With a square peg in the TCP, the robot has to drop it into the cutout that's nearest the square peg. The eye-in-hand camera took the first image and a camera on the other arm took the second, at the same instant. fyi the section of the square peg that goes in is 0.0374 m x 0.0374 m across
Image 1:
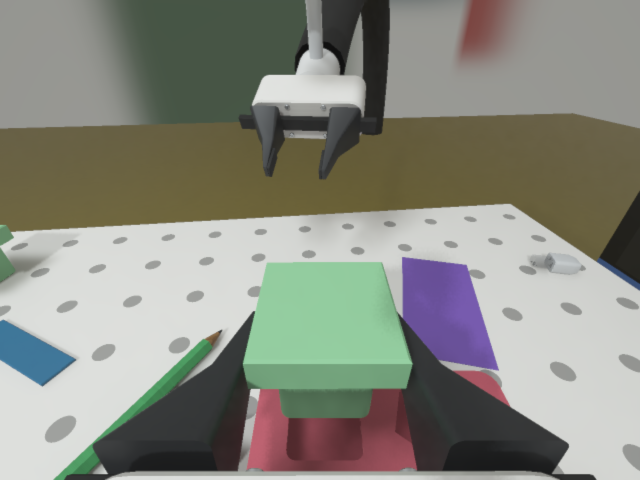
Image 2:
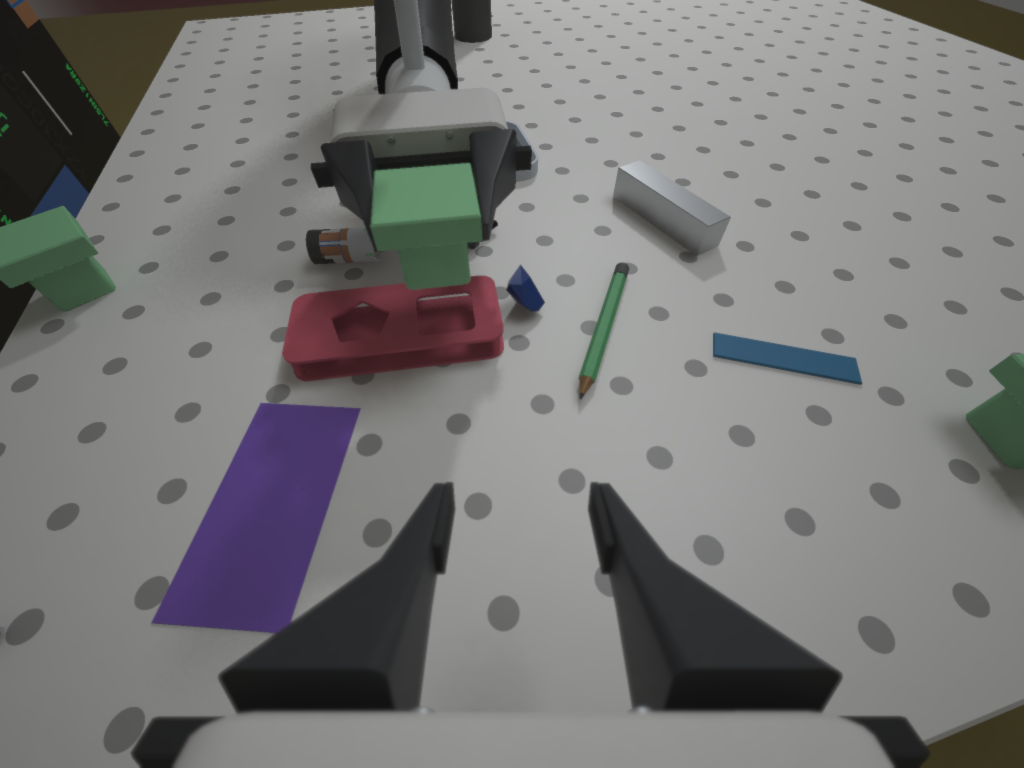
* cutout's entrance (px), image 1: (324, 419)
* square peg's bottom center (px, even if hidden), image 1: (324, 377)
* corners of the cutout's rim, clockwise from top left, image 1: (291, 386), (356, 386), (364, 460), (285, 460)
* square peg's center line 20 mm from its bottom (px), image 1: (325, 349)
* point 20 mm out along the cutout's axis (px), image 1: (324, 398)
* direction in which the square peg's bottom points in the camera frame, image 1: [0.00, 0.84, 0.54]
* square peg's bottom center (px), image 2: (437, 267)
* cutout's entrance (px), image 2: (445, 312)
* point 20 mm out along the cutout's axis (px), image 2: (440, 289)
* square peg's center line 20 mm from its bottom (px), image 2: (432, 238)
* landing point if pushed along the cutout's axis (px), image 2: (445, 312)
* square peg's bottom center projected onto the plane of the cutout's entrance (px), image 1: (324, 419)

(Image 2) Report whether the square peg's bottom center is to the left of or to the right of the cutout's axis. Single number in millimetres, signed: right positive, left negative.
0.1

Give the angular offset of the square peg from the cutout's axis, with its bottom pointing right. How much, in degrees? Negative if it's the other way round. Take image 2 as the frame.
0
